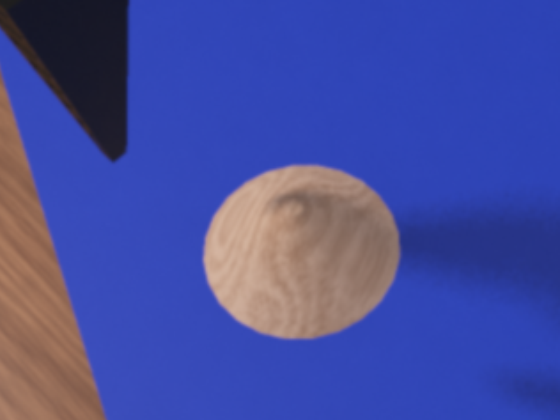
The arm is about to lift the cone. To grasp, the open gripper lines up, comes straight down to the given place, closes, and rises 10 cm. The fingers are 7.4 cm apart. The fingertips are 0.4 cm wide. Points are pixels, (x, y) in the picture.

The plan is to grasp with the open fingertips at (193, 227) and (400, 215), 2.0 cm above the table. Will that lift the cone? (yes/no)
no
